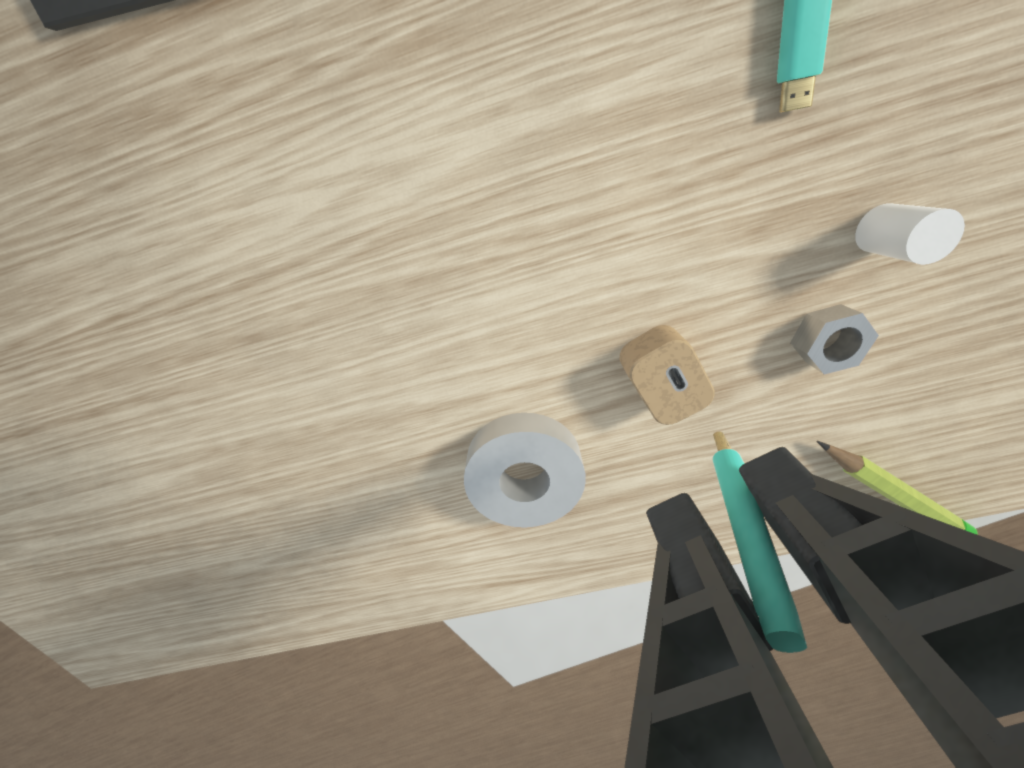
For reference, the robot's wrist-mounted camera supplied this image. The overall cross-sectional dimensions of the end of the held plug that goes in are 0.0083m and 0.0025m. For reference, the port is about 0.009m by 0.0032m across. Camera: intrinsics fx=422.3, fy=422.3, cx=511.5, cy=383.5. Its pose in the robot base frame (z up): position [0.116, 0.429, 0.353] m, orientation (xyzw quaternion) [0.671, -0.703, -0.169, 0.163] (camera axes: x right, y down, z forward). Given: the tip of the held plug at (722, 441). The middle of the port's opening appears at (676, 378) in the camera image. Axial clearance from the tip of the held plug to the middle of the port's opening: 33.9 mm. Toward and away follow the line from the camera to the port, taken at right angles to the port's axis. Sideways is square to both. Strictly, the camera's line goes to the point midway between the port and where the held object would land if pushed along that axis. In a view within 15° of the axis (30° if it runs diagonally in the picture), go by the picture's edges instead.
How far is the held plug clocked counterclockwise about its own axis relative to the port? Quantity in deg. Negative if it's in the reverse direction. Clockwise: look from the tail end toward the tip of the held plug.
0
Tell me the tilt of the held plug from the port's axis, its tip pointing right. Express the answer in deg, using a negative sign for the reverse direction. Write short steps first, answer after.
Tip at (722, 441)
30 mm back along its center line: (756, 548)
If it were straight, that would be at (790, 529)
The difference has a component of 39.6 px left
At about 5.25 px/mm, that's 39.6 / 5.25 = 7.5 mm
Its tail end leans asin(7.5 / 30) = 14° that way, so its tip points right
So: 14
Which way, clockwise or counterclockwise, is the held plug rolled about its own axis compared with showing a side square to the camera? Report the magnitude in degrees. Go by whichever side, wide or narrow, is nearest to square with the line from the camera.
7° counterclockwise
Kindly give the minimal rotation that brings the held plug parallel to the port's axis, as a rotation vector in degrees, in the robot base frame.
[9, 12, 0]
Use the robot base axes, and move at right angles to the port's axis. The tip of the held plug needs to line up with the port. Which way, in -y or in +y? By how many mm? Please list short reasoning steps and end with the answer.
Move right ≈ 0.8 mm, along [0.62, -0.78, 0.00]
Move away from the camera ≈ -0.9 mm, along [-0.78, -0.62, 0.00]
y: 0.8 × -0.78 + -0.9 × -0.62 = -0.1 mm
So: 0.1 mm -y
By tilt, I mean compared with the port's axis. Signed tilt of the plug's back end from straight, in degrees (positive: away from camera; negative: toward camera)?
+4°
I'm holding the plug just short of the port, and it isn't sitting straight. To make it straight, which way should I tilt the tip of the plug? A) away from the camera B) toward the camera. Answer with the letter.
A
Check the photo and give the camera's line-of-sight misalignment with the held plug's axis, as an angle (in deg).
48
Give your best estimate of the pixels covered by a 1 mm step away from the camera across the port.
2.6
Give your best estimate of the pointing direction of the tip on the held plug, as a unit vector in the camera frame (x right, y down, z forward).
[0.14, -0.63, 0.76]
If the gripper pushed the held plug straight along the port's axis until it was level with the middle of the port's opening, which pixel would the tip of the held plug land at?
(676, 381)
